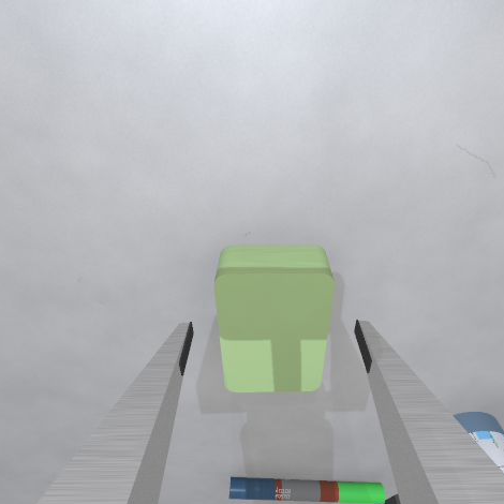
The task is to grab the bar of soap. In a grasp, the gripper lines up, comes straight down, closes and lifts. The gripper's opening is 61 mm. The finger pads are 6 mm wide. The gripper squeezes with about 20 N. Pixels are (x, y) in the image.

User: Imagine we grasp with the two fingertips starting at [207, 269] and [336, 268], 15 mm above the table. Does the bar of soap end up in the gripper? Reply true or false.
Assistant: true
